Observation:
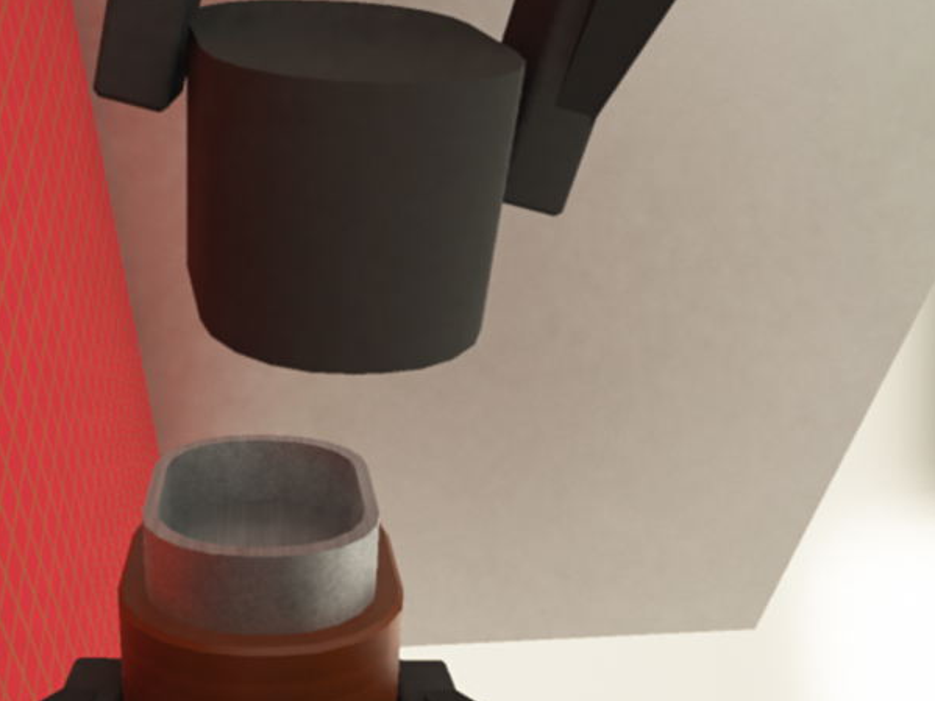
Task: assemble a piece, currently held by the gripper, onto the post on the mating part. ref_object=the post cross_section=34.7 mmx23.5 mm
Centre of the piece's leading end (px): (326, 291)
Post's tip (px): (261, 487)
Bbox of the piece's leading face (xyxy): [187, 228, 480, 376]
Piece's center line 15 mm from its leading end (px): (337, 139)
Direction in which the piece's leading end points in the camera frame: [-0.04, 0.82, 0.57]
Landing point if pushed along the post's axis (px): (320, 471)
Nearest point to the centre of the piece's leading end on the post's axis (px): (262, 300)

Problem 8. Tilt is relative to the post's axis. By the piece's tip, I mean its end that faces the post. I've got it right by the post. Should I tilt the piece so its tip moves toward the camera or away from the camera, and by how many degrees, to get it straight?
Tip toward the camera, 11°

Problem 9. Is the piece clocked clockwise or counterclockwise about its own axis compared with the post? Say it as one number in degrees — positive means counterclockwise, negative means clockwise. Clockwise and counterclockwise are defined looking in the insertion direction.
9

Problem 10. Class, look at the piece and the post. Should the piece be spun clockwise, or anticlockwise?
clockwise

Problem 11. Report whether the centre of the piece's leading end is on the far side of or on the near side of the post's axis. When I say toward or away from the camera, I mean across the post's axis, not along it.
Far side

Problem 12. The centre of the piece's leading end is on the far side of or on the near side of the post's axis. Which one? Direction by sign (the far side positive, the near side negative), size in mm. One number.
5

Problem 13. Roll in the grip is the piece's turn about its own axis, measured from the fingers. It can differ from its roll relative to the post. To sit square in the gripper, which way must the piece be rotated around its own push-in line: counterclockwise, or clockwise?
It must be rotated clockwise, by 11 degrees.

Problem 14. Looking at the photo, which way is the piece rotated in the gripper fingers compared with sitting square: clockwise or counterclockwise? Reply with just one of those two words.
counterclockwise

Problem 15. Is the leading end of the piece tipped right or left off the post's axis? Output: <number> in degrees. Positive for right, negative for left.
-2

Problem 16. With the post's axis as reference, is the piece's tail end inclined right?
Yes
